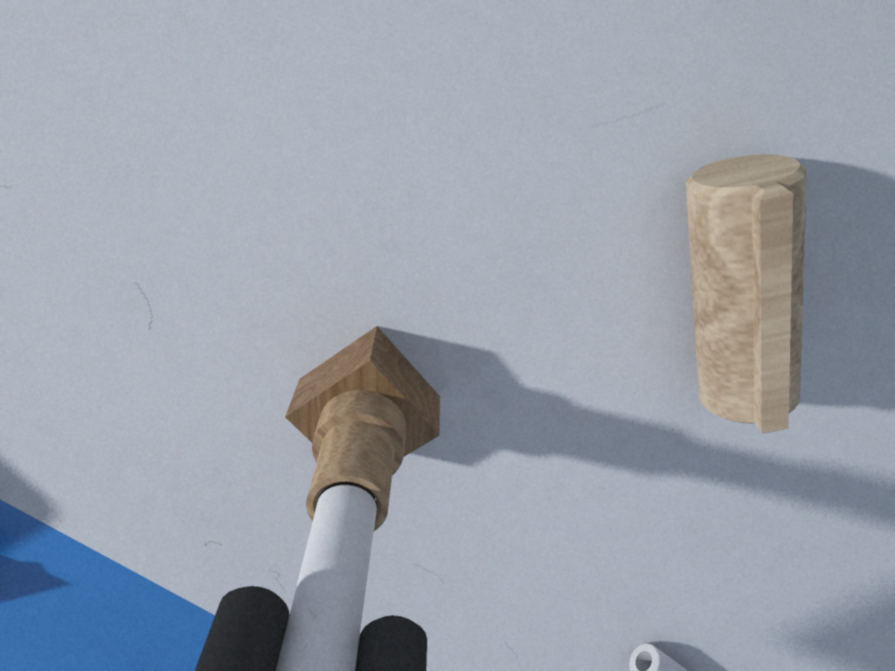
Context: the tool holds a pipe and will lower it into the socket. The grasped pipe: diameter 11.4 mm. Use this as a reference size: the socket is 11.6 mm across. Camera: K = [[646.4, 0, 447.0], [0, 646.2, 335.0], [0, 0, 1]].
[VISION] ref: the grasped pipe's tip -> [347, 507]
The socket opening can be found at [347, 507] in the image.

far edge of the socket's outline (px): [343, 529]
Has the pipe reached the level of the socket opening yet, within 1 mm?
yes
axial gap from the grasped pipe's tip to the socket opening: 0.2 mm
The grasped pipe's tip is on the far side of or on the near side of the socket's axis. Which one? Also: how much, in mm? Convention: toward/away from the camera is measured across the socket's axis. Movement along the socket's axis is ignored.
0.0 mm
